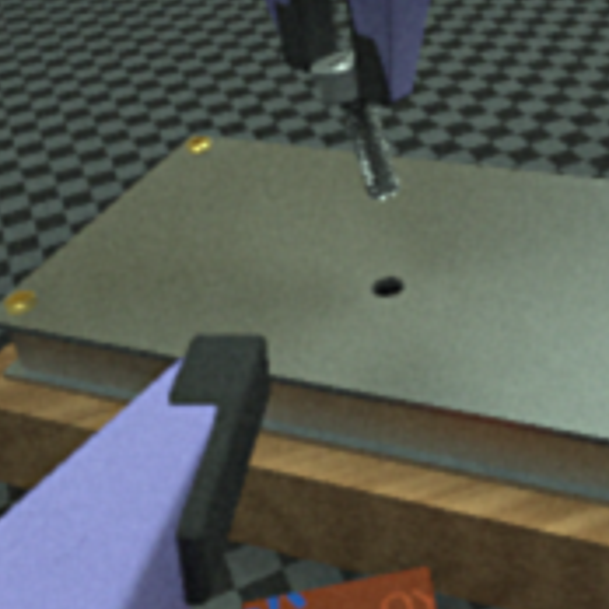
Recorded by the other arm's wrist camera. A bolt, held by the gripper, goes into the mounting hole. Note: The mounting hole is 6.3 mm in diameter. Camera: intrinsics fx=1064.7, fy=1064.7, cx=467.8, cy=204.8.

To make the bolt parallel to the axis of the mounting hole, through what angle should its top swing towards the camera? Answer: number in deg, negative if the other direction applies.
11
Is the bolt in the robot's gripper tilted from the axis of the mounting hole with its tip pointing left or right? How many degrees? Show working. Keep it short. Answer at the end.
Tip at (384,193)
20 mm back along its center line: (351,85)
If it were straight, that would be at (369,89)
The difference has a component of 17.3 px left
At about 6.04 px/mm, that's 17.3 / 6.04 = 2.9 mm
Its top leans asin(2.9 / 20) = 8° that way, so its tip points right
So: right, 8°
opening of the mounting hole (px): (388,286)
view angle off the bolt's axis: 71°
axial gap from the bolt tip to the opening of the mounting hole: 20.9 mm
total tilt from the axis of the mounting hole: 14°
